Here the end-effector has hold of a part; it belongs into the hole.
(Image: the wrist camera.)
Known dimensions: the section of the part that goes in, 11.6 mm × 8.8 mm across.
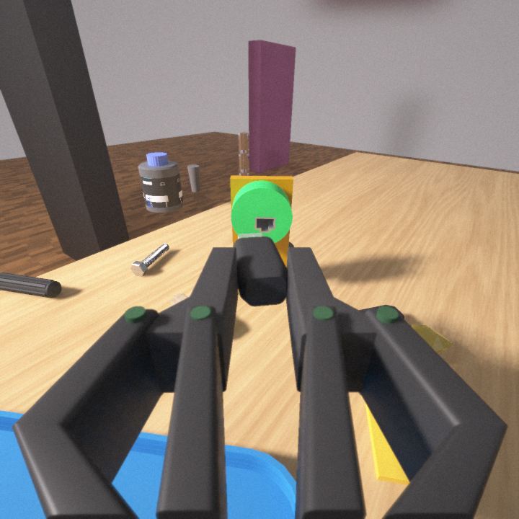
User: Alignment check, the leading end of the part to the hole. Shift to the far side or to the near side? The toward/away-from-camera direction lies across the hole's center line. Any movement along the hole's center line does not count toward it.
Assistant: Far side

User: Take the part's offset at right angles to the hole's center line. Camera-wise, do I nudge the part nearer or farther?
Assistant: farther

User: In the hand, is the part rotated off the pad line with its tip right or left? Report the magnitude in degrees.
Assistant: 8° left

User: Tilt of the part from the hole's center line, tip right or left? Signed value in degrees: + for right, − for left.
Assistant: -7

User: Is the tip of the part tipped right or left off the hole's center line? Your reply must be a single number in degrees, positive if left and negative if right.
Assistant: +7

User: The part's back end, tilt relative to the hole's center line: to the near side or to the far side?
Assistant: Near side

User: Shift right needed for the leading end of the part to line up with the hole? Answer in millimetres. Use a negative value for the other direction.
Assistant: +8.7
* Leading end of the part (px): (250, 239)
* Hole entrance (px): (265, 223)
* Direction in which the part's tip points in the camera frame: [-0.15, -0.43, 0.89]
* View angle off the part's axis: 22°
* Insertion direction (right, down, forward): [-0.02, -0.52, 0.85]
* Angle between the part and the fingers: 9°
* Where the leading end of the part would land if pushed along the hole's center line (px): (251, 199)
